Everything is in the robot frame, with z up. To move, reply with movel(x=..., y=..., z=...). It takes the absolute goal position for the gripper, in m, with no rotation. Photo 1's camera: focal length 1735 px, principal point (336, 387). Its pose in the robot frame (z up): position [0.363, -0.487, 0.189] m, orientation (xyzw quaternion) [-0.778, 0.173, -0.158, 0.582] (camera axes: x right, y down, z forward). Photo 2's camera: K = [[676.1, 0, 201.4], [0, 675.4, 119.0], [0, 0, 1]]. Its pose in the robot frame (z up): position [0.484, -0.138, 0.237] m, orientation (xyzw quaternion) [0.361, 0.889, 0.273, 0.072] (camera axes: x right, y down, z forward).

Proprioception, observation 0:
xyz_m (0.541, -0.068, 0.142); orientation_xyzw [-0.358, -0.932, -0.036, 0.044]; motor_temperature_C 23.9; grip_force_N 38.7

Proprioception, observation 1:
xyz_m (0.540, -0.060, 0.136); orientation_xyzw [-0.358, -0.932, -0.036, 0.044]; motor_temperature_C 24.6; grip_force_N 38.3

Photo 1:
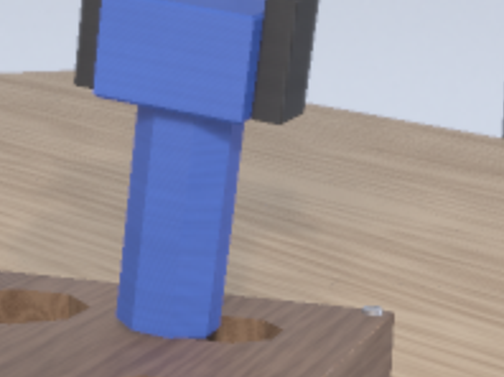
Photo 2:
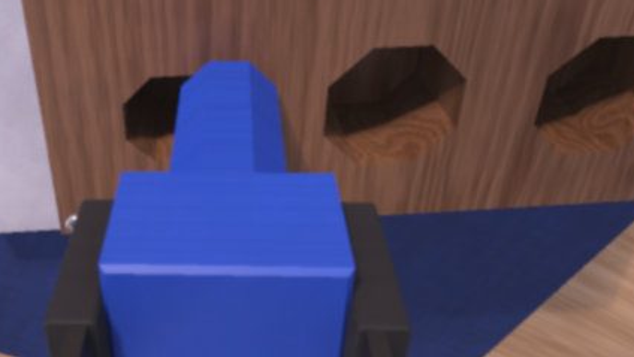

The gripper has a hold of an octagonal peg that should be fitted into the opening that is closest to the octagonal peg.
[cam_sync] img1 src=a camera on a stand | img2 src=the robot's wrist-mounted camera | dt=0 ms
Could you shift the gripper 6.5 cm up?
movel(x=0.540, y=-0.060, z=0.201)

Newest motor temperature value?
24.6 C
